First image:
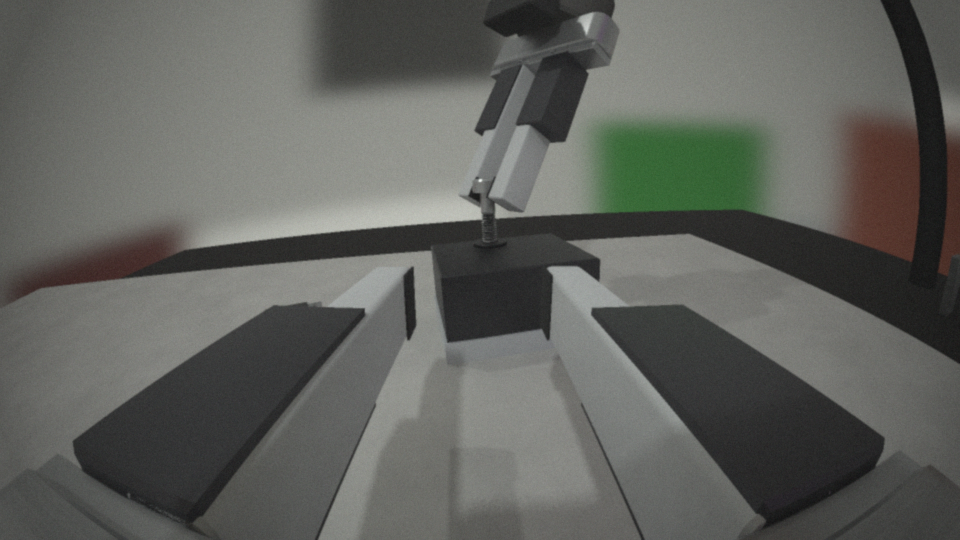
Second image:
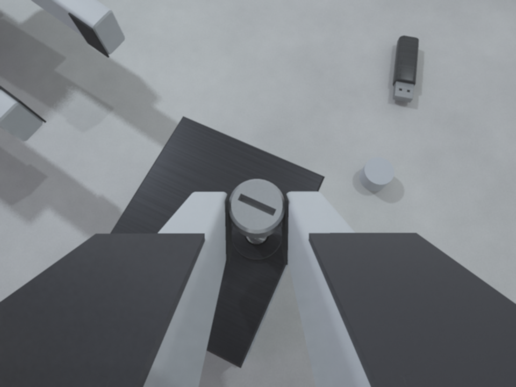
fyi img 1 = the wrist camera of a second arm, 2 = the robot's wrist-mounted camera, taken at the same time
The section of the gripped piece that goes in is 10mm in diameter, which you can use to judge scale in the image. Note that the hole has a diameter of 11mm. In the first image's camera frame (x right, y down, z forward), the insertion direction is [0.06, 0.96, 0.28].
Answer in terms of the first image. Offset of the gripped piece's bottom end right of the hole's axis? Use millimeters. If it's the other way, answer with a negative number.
0.0
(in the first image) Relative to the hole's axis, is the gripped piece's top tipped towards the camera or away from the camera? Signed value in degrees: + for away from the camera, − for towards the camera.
0
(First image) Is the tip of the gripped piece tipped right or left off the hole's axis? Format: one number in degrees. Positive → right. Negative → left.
0
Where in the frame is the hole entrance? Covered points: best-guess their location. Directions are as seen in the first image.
(489, 241)
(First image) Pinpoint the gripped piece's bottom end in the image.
(489, 241)
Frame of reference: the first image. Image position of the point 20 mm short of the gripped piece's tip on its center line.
(488, 211)
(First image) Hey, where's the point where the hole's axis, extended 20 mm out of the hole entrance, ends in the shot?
(488, 212)
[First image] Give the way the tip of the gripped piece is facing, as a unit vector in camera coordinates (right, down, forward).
[0.06, 0.96, 0.28]
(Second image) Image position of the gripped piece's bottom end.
(256, 233)
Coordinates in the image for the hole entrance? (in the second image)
(256, 233)
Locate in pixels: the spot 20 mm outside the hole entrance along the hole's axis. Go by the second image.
(256, 222)
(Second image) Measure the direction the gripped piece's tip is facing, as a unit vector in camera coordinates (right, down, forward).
[-0.01, 0.34, 0.94]
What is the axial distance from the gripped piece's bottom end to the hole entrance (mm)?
0.2
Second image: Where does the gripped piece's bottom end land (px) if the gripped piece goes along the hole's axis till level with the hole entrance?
(256, 233)
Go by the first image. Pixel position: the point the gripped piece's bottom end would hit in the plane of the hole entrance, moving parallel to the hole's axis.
(490, 241)
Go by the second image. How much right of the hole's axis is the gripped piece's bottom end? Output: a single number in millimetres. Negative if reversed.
-0.1
